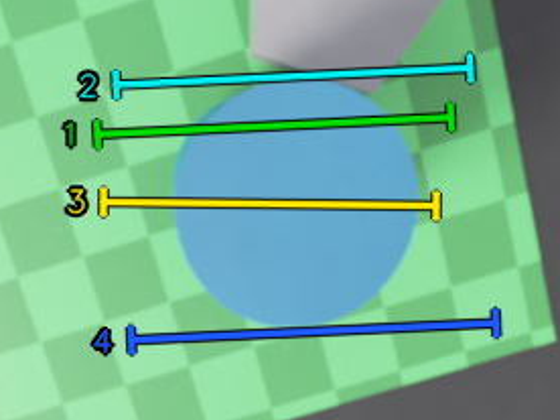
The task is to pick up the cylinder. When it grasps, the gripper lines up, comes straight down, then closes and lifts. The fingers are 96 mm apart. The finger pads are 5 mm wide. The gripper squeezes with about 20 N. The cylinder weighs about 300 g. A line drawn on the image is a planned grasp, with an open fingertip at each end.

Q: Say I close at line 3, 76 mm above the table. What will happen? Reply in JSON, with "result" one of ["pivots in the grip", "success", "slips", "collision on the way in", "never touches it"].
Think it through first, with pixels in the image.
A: Open fingertips: [103, 202] and [436, 205]
Way in: clear.
The fingers overlap it by 35 mm from their tips.
Width at the pads: 61 mm
Once gripped, the pads press on it head-on.
Weight: about 300 g
Center of mass: [274, 193], 4 mm horizontally from the middle of where it's gripped
The pads can hold that.
Answer: {"result": "success"}
